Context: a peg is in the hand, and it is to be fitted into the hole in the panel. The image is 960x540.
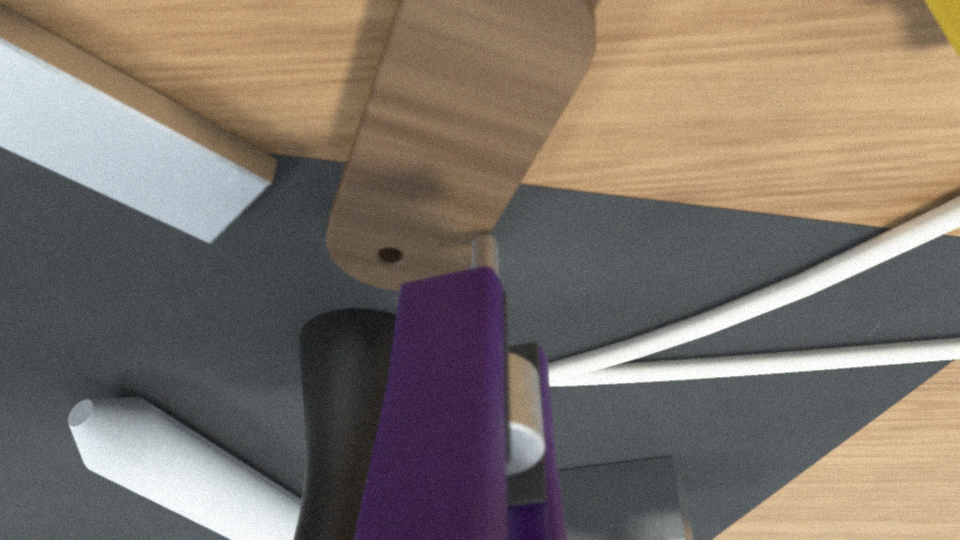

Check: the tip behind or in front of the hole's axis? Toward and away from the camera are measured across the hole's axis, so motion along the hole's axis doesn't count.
in front
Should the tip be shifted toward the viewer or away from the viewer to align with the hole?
away
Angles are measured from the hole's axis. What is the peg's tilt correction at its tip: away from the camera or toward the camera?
The tip needs 7° toward the camera.
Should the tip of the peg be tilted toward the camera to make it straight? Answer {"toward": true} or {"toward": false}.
{"toward": true}
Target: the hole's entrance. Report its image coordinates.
[390, 257]
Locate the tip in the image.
[484, 243]
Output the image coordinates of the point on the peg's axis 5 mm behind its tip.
[485, 263]
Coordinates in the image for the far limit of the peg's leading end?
[483, 252]
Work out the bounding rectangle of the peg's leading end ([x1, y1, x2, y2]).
[471, 234, 497, 252]
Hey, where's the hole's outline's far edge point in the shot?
[390, 265]
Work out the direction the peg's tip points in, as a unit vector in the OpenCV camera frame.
[-0.02, -0.73, 0.69]
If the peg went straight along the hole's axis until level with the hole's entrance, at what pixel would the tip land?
[484, 237]
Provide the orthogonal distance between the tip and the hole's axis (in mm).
19.6 mm
